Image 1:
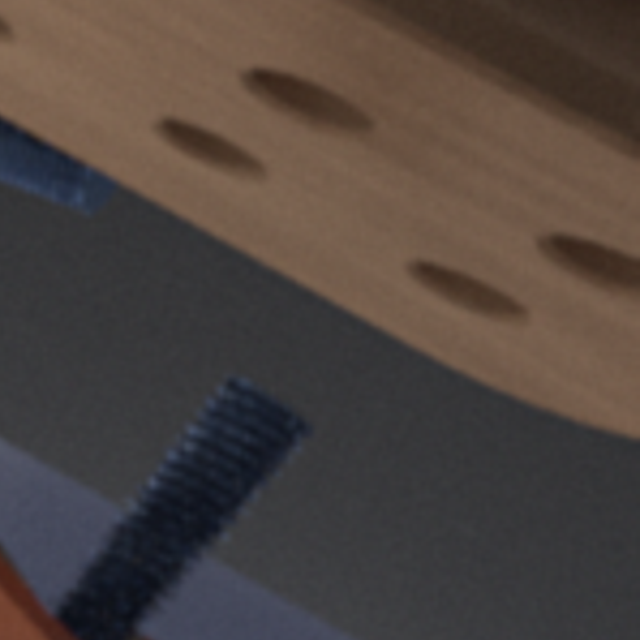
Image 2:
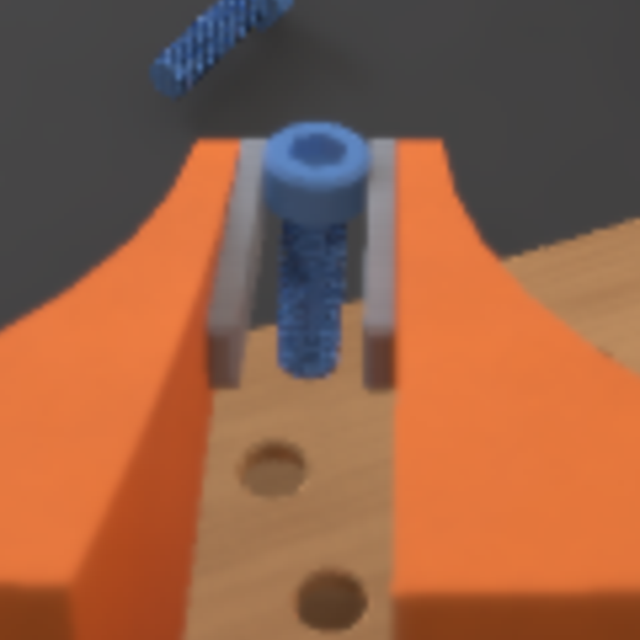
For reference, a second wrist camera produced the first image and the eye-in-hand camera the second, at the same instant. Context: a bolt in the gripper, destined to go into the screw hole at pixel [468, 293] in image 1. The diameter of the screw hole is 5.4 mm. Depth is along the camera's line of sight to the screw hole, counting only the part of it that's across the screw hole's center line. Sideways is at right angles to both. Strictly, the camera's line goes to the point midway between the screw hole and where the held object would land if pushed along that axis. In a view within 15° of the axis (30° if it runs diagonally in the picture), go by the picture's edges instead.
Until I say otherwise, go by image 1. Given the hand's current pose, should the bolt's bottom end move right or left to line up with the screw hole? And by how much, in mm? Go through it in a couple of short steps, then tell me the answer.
Tip at (272, 401), screw hole at (468, 293)
Gap along the axis ≈ 8.6 mm
Pushed straight in, it lands at (366, 254)
Its miss has a component of 107.4 px left
Scale that way ≈ 22.52 px/mm
Offset = 107.4 / 22.52 = 4.8 mm
Answer: 4.8 mm right

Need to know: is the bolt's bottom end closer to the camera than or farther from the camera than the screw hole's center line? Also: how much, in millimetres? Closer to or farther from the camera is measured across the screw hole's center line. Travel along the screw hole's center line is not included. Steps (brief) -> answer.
Image 1: tip at (272, 401), screw hole at (468, 293)
Image 2: tip at (307, 360), screw hole at (273, 468)
Let g be the gap along the axis, d the offset away from image 1's camera, and s the offset to the right in image 1
s ≈ -4.8 mm
In image 1 it looks 8.7 mm out along the axis: 0.97 g + 0.24 d + 0.01 s = 8.7
In image 2 it looks 3.3 mm across the axis (right is positive): -0.52 d - 0.86 s = 3.3
Solving: g = 8.6 mm, d = 1.6 mm
Answer: 1.6 mm farther

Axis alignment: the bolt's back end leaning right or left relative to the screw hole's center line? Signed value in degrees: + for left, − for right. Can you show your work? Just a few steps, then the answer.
Tip at (272, 401)
10 mm back along its center line: (144, 558)
If it were straight, that would be at (163, 570)
The difference has a component of 22.5 px left
At about 21.41 px/mm, that's 22.5 / 21.41 = 1.1 mm
Its back end leans asin(1.1 / 10) = 6° that way, so its tip points right
Answer: 6
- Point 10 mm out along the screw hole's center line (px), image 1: (353, 470)
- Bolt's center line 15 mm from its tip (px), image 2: (315, 211)
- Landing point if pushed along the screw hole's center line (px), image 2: (311, 429)
